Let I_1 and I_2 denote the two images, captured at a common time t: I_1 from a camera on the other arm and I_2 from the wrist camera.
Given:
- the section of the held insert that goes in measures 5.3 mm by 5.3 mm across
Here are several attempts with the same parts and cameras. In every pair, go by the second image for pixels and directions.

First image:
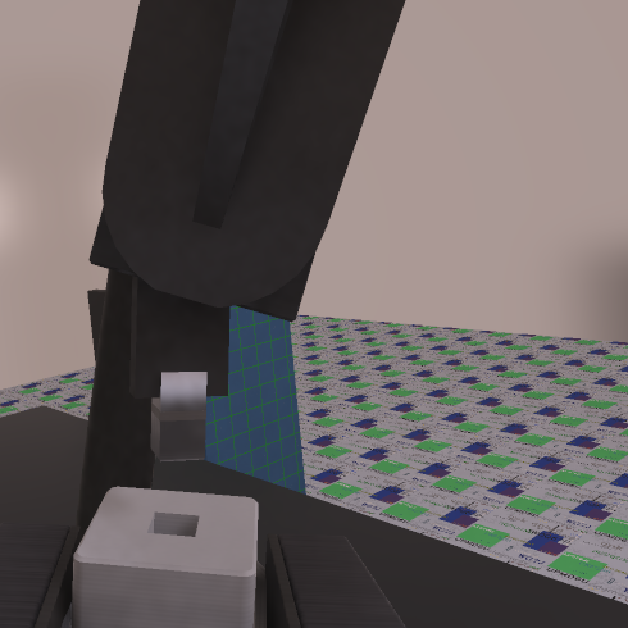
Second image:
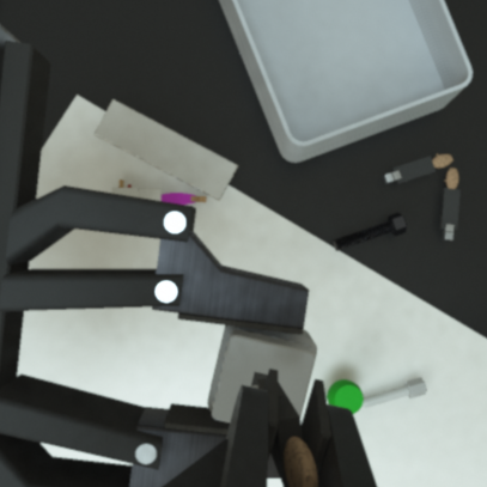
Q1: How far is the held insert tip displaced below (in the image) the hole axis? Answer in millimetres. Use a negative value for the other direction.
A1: 0
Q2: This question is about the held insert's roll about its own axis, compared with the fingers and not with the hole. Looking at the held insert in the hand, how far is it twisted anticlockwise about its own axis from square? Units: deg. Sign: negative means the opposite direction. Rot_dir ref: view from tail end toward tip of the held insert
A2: 19.6

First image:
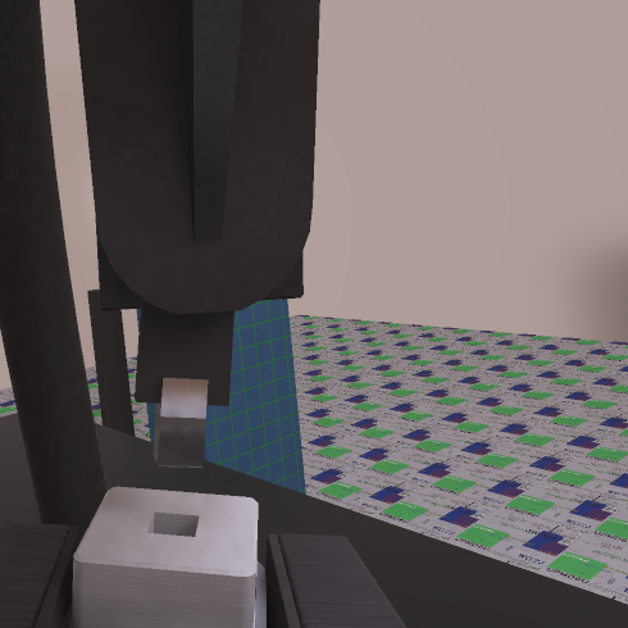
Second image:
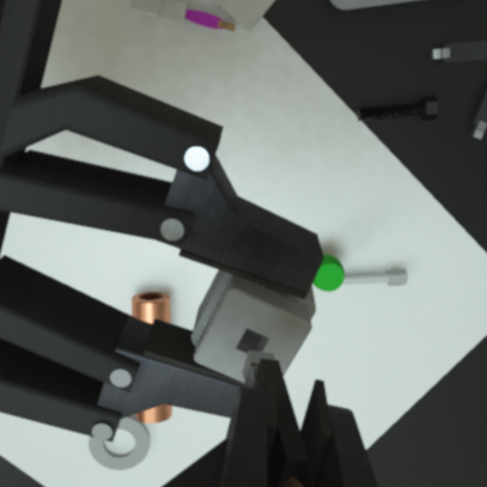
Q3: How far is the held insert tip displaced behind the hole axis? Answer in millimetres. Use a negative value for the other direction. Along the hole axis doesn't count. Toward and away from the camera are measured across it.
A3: 0
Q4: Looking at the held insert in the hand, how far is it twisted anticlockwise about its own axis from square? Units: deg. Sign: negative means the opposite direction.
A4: -0.4

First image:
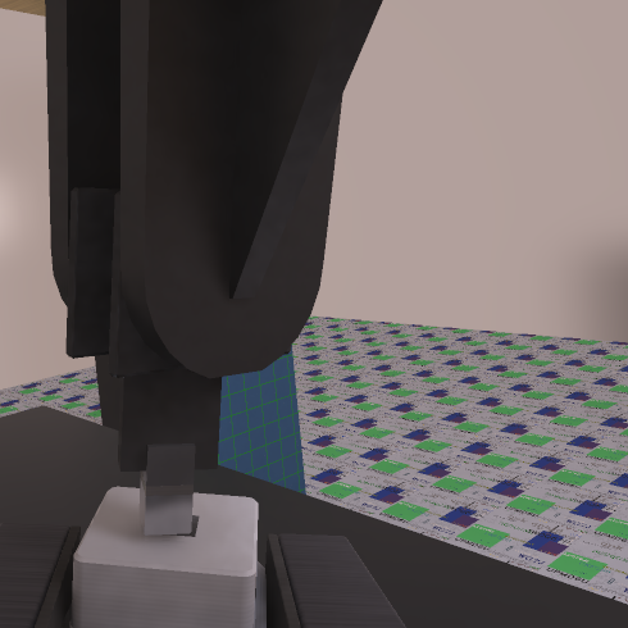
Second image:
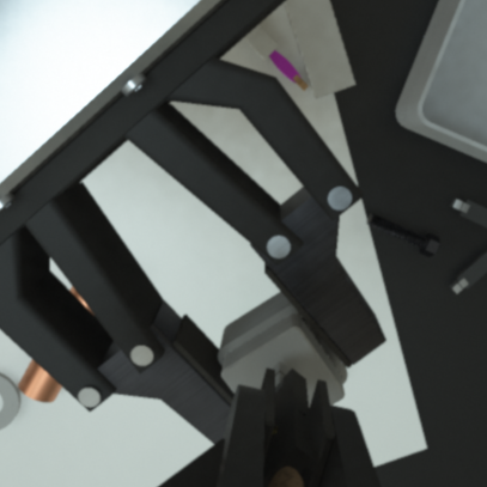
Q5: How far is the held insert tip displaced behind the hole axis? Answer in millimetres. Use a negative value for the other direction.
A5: -2
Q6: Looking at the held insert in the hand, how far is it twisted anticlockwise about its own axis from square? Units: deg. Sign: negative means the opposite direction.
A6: -26.5

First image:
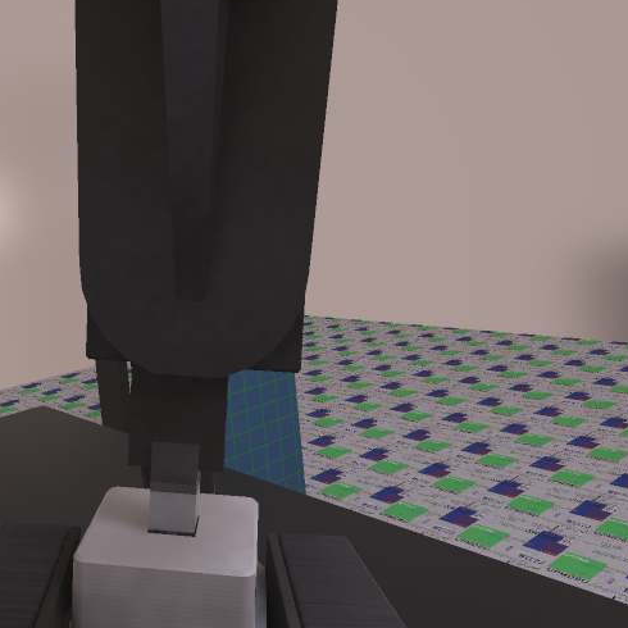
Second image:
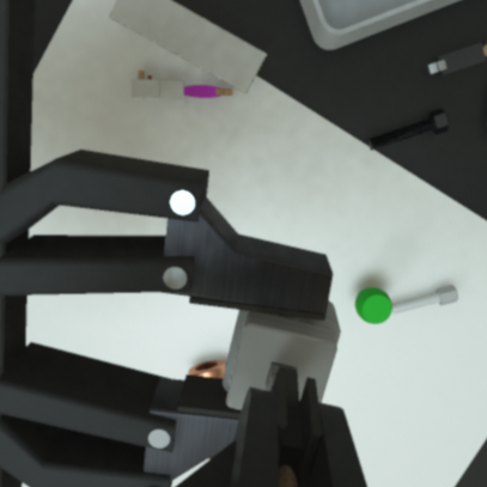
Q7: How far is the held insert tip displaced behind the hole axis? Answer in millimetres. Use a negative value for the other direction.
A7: 0
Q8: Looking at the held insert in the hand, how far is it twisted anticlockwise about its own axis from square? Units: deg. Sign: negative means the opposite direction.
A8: 0.0
